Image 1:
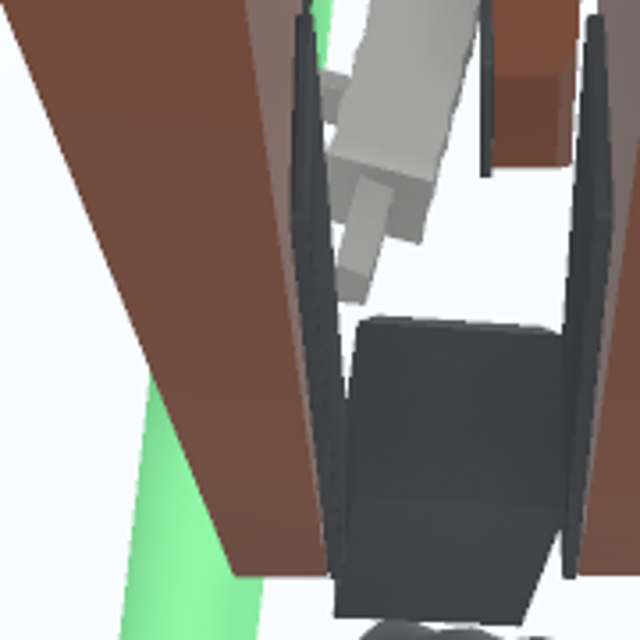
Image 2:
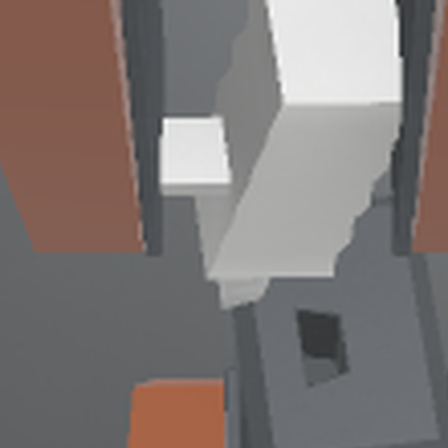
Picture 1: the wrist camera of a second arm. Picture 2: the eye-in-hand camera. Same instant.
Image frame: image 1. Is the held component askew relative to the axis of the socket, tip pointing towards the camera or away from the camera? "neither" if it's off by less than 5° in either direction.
neither

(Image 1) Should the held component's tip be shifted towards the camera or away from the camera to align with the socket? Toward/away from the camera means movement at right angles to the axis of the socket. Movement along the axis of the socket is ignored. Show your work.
Image 1: tip at (350, 287), socket at (428, 374)
Image 2: tip at (235, 273), socket at (322, 345)
Let g be the gap along the axis, d the offset away from image 1's camera, and s the offset to the right in image 1
s ≈ -6.5 mm
In image 1 it looks 7.0 mm out along the axis: 0.88 g - 0.48 d - 0.01 s = 7.0
In image 2 it looks 4.9 mm out along the axis: 0.41 g + 0.91 d + 0.11 s = 4.9
Solving: g = 9.0 mm, d = 2.1 mm
=> Towards

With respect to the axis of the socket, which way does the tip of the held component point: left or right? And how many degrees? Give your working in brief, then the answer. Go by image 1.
Tip at (350, 287)
20 mm back along its center line: (405, 91)
If it were straight, that would be at (355, 81)
The difference has a component of 50.0 px right
At about 11.77 px/mm, that's 50.0 / 11.77 = 4.2 mm
Its back end leans asin(4.2 / 20) = 12° that way, so its tip points left
=> 12° left
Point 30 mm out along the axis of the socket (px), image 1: (431, 58)
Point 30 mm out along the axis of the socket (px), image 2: (333, 159)
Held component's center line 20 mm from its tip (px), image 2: (297, 135)
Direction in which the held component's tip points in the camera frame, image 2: [-0.28, 0.42, 0.86]
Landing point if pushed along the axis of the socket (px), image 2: (237, 324)
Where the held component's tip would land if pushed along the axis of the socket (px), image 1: (347, 385)
